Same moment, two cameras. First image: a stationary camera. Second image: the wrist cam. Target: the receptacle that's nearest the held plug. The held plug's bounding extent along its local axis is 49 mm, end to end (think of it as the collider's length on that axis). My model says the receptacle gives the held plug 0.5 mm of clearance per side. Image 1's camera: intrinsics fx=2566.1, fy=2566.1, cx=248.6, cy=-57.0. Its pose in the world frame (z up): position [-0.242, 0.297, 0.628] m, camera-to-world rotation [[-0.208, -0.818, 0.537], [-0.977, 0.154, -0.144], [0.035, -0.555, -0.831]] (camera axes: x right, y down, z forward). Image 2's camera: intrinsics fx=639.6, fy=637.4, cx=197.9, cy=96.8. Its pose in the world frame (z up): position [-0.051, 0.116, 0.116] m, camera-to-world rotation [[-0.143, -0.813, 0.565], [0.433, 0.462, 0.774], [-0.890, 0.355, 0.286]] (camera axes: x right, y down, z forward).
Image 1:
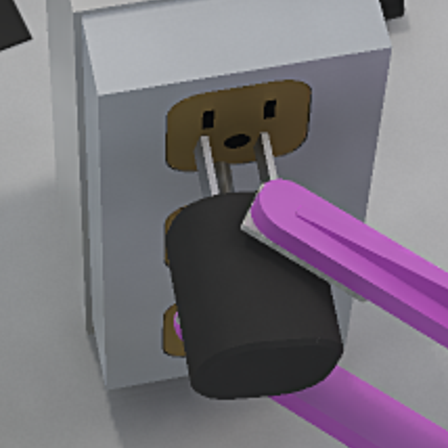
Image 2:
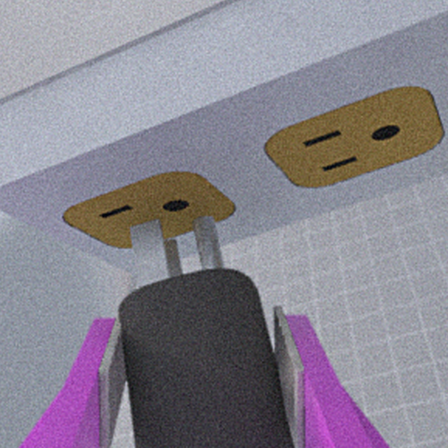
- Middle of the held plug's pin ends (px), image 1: (224, 151)
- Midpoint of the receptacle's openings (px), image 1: (238, 127)
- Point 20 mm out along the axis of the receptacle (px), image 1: (258, 213)
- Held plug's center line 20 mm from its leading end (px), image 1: (242, 240)
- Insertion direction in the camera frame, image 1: [-0.21, -0.82, 0.54]
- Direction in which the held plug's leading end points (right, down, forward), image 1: [-0.18, -0.84, 0.50]
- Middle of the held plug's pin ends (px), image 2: (176, 226)
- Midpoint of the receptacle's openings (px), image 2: (152, 214)
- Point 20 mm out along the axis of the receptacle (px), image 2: (162, 306)
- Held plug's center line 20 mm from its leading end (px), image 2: (194, 319)
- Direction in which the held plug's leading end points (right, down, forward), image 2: [-0.19, -0.81, 0.56]
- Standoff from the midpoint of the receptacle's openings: 3.0 mm
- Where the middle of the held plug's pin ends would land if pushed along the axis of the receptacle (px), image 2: (174, 213)
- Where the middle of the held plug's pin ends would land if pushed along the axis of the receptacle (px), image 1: (221, 139)

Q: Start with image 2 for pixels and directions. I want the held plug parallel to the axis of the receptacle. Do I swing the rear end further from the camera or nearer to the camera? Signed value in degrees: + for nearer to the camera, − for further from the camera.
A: 0

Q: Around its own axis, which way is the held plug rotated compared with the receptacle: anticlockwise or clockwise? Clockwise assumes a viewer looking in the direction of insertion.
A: Clockwise

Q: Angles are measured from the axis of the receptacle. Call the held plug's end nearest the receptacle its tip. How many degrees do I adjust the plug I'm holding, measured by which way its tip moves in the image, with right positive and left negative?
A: 3°

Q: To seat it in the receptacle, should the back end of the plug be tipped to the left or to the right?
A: left

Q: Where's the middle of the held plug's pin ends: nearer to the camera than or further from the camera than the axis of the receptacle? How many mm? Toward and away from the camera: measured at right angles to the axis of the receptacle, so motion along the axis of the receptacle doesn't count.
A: 1.3 mm further

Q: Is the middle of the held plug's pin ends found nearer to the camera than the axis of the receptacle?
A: No

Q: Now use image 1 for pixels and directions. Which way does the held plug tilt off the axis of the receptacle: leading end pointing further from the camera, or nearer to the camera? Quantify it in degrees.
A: 2 deg nearer

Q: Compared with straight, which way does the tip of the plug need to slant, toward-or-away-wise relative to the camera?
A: Away from the camera
